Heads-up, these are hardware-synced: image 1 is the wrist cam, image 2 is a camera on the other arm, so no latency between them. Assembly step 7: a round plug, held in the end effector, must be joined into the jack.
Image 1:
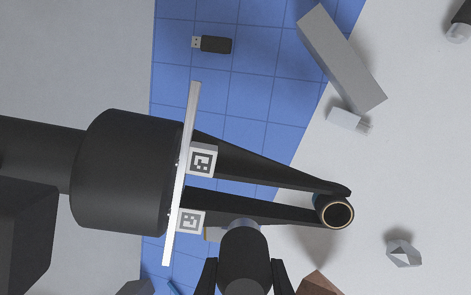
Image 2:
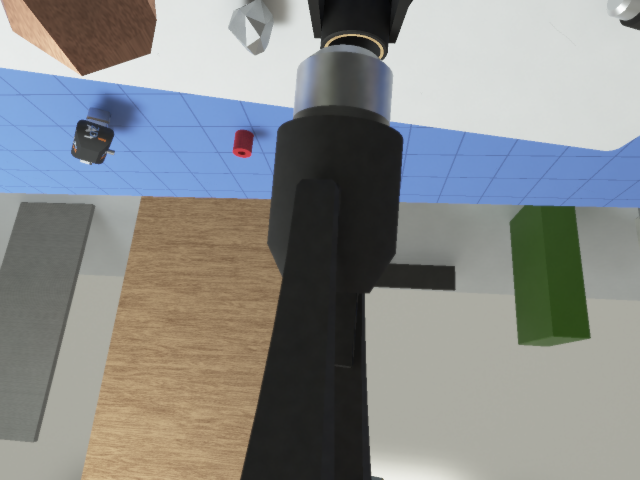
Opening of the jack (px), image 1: (337, 215)
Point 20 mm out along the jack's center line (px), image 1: (348, 233)
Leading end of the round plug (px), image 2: (345, 62)
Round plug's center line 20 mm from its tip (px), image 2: (337, 171)
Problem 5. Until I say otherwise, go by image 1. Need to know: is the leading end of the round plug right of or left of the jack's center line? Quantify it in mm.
Left, 54 mm
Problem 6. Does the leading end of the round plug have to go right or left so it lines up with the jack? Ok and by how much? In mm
Right, 54 mm
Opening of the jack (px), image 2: (353, 51)
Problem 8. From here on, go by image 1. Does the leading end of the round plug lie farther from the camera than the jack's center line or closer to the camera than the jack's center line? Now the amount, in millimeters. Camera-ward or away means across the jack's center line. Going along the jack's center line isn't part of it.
Closer, 31 mm
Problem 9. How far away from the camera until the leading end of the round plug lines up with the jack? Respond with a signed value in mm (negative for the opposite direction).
31
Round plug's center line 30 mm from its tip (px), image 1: (244, 272)
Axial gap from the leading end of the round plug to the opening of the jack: 39 mm
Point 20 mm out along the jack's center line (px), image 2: (348, 108)
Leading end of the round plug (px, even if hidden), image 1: (243, 229)
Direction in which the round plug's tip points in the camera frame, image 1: [0.03, -0.26, 0.97]
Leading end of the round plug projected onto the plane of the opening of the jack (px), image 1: (245, 196)
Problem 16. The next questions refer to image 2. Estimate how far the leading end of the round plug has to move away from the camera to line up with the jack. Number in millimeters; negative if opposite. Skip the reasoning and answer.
62
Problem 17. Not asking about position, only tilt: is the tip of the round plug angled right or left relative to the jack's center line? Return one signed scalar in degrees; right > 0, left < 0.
-1
